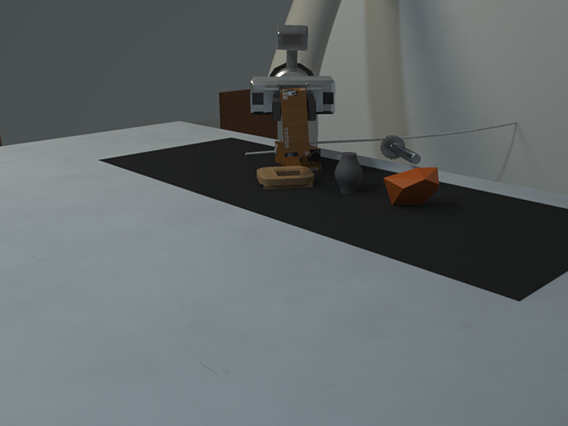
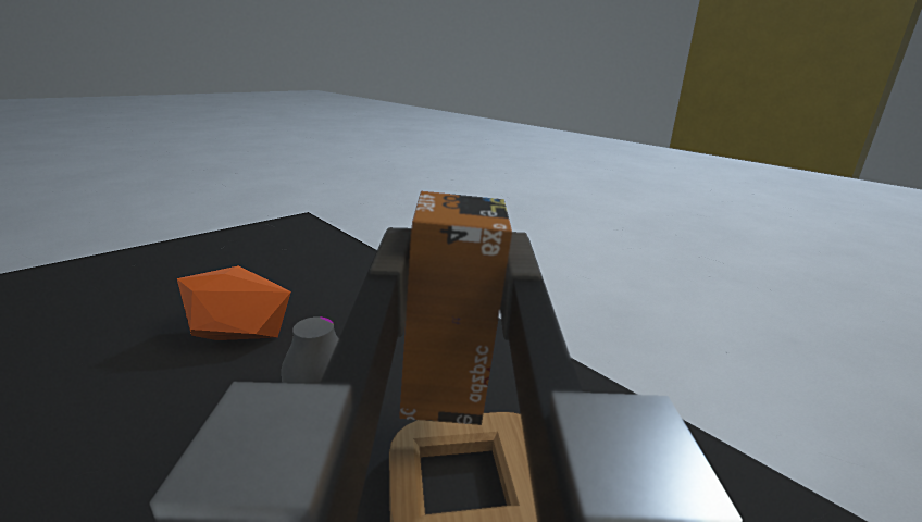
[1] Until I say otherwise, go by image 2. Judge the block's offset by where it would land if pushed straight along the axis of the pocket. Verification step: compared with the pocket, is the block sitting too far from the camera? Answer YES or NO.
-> YES
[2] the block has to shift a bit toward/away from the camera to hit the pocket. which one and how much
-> toward, 10.6 mm
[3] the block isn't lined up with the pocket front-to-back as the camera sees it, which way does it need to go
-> forward, toward the camera
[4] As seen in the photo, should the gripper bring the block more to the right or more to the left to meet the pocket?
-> It should bring it more to the right.
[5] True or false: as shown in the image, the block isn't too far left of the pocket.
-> False
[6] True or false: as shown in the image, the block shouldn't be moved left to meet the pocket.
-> True
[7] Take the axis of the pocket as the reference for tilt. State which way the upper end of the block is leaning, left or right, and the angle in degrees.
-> Right, 4 degrees
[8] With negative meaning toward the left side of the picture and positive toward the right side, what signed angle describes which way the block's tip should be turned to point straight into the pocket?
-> +4°
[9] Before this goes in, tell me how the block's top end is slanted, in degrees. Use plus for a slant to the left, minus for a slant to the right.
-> -4°
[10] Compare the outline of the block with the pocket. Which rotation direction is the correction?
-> Counterclockwise
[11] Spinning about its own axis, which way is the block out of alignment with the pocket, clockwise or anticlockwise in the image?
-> It's out clockwise.
